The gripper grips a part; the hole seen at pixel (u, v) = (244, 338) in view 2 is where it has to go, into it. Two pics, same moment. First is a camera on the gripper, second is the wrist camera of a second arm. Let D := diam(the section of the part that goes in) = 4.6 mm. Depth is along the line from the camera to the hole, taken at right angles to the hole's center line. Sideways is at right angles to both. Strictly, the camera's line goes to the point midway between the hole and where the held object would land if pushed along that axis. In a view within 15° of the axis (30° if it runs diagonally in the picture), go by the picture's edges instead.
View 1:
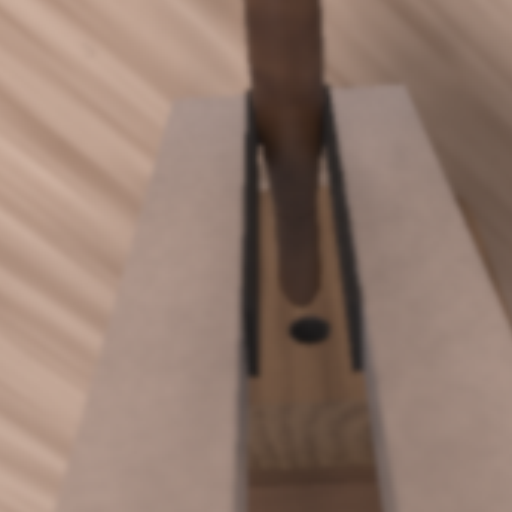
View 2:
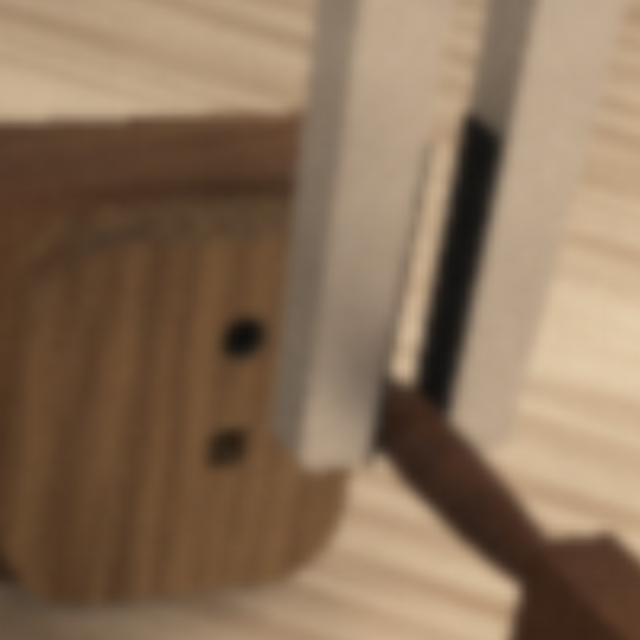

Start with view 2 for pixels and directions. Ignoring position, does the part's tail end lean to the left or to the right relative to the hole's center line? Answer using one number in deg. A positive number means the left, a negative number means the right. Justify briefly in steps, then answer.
Leading end at (302, 320)
50 mm back along its center line: (550, 583)
If it were straight, that would be at (551, 579)
The difference has a component of 3.0 px to the left
At about 11.68 px/mm, that's 3.0 / 11.68 = 0.3 mm
Its tail end leans asin(0.3 / 50) = 0° that way
=> 0

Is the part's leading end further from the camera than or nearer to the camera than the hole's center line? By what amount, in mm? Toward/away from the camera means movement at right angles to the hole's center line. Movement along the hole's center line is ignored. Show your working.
View 2: leading end at (302, 320), hole at (244, 338)
View 1: leading end at (301, 299), hole at (309, 330)
Let g be the gap along the axis, d the offset away from view 2's camera, and s the offset to the right in view 2
s ≈ 5.7 mm
In view 2 it looks 2.6 mm out along the axis: 0.61 g + 0.79 d - 0.01 s = 2.6
In view 1 it looks -0.7 mm across the axis (right is positive): -0.72 d - 0.7 s = -0.7
Solving: g = 10.3 mm, d = -4.6 mm
=> 4.6 mm nearer

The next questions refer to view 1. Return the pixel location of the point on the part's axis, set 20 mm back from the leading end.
(290, 134)

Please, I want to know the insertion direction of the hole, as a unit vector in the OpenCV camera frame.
[0.08, 0.89, 0.46]

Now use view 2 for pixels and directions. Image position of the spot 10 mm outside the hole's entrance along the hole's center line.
(284, 382)

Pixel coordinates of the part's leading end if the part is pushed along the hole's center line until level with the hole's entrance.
(260, 276)

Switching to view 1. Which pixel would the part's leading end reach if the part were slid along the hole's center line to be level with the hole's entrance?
(306, 373)

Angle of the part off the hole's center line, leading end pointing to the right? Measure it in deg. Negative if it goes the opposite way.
0

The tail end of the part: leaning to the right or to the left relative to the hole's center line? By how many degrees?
0°
